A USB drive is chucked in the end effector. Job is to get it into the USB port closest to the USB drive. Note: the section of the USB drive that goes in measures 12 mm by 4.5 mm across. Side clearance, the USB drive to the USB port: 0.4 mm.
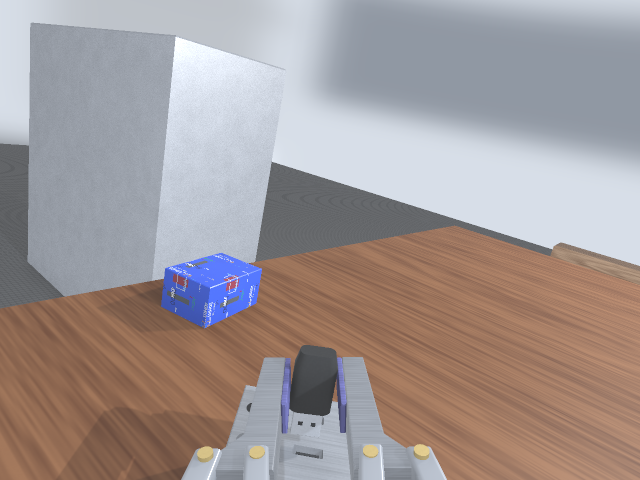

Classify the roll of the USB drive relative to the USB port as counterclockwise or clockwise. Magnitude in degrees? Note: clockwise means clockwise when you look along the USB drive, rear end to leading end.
2 degrees counterclockwise

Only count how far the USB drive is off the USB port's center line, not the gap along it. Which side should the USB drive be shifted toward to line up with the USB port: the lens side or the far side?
the lens side

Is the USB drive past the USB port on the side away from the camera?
Yes
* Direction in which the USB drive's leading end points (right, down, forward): [-0.16, 0.96, 0.23]
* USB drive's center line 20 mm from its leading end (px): (312, 390)
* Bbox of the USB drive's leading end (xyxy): [290, 427, 319, 437]

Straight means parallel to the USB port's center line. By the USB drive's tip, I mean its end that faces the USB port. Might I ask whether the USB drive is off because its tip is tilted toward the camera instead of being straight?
Yes

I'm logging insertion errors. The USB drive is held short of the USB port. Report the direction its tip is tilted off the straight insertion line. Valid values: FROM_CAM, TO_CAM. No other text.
TO_CAM

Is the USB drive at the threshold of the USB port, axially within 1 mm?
No
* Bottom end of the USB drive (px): (304, 432)
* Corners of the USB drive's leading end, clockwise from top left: (290, 427), (318, 430), (319, 437), (290, 434)
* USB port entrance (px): (307, 451)
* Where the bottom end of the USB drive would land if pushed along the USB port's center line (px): (301, 444)

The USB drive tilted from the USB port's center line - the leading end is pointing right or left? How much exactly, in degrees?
2 degrees right

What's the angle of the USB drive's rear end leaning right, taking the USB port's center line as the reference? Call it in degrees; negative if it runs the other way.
-2
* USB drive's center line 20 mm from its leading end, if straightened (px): (313, 391)
